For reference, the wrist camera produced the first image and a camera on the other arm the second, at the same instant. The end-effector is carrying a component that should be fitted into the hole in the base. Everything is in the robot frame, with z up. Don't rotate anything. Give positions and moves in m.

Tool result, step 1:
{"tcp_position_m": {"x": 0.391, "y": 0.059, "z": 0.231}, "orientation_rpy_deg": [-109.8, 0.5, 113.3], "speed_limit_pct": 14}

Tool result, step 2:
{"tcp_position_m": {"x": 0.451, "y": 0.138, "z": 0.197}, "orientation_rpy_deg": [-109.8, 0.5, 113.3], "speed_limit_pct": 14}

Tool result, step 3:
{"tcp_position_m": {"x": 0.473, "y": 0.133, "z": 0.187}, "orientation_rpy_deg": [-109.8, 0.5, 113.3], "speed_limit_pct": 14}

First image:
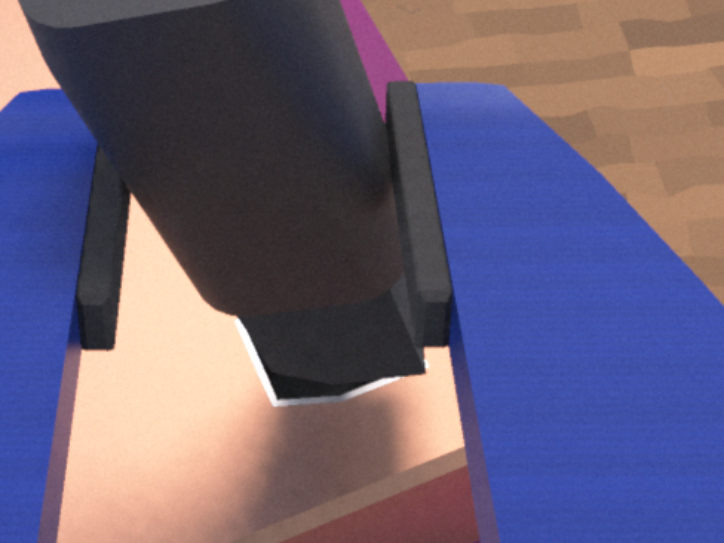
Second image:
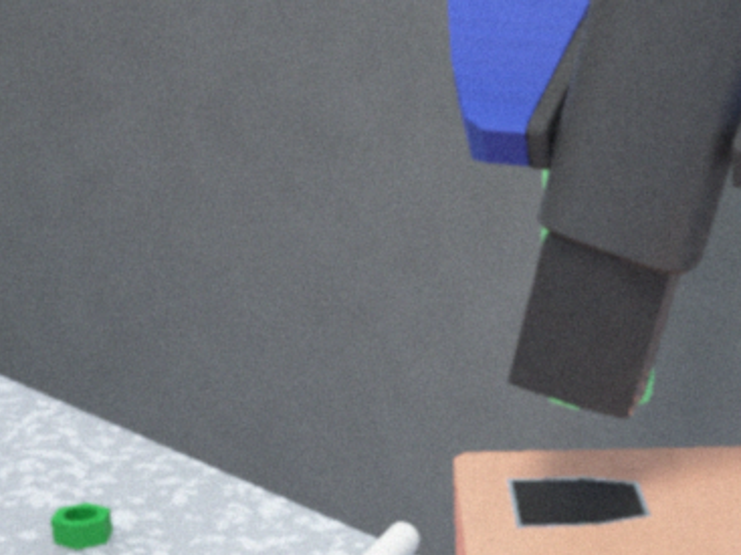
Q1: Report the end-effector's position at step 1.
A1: {"x": 0.391, "y": 0.059, "z": 0.231}

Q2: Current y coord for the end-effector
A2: 0.133 m

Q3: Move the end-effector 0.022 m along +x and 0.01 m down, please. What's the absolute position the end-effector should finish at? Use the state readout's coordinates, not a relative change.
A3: {"x": 0.495, "y": 0.133, "z": 0.177}
